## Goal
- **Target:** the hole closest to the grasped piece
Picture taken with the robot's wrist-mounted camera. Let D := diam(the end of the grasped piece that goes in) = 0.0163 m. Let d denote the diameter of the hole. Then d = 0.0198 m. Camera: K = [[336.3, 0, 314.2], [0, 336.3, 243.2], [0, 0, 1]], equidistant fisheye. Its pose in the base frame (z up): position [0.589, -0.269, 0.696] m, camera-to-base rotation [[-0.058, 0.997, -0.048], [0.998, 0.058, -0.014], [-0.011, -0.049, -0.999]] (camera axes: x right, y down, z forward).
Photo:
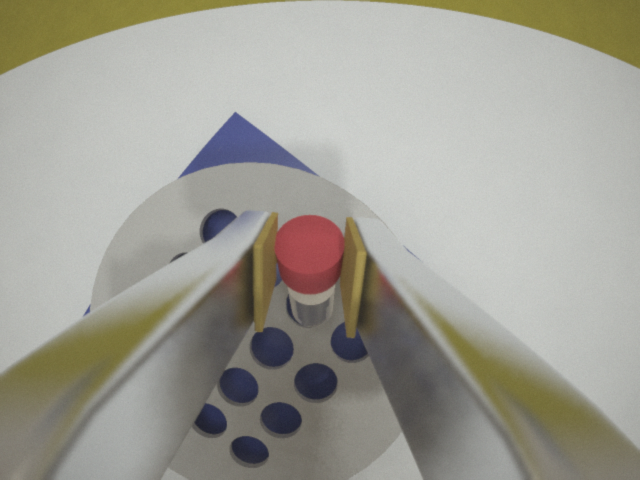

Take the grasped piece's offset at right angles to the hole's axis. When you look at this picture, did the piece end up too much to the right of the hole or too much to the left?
right

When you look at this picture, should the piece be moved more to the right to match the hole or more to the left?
left

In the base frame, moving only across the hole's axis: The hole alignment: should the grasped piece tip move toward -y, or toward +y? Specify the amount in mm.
2.0 mm -y

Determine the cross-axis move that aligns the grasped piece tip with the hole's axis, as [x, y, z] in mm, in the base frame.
[0.1, -2.0, 0.0]

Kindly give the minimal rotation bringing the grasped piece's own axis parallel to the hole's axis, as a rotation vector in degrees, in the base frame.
[-2, 30, 0]

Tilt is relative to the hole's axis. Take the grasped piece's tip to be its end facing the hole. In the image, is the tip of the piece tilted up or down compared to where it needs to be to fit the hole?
down
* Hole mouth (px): (308, 305)
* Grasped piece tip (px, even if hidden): (312, 309)
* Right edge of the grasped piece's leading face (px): (330, 308)
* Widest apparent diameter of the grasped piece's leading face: 36 px
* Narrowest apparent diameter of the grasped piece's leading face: 33 px
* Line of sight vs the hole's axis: 7.9 degrees
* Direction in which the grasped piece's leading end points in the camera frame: [0.01, 0.55, 0.84]

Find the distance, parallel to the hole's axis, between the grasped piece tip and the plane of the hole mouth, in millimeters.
Can't tell exactly when looking along the axis: probably 0 to 13 mm. A look from the side would help.
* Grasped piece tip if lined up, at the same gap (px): (307, 308)
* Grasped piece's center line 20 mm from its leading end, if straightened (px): (311, 317)
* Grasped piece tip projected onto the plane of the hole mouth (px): (312, 305)
